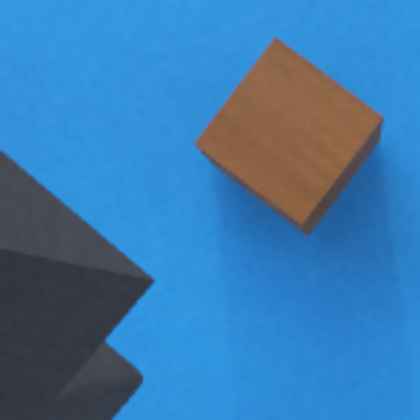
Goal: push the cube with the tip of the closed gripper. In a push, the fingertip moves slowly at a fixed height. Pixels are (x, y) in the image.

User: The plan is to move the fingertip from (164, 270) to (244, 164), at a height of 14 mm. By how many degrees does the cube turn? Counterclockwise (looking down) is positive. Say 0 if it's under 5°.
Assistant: -7
